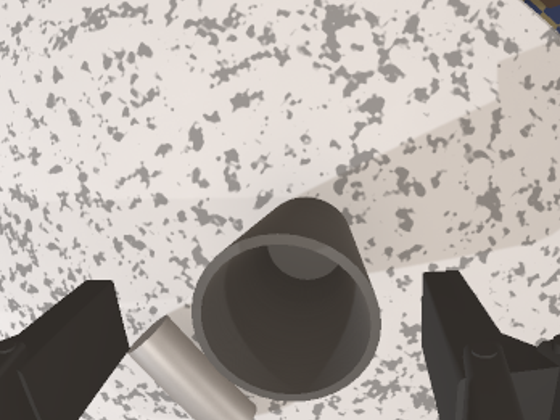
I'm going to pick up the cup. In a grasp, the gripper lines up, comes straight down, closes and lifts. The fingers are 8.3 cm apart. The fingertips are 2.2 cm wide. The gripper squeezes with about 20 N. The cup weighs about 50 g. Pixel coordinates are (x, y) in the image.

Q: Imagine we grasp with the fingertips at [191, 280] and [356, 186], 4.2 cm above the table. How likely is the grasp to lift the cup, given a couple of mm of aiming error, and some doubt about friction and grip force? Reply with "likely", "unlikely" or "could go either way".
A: likely
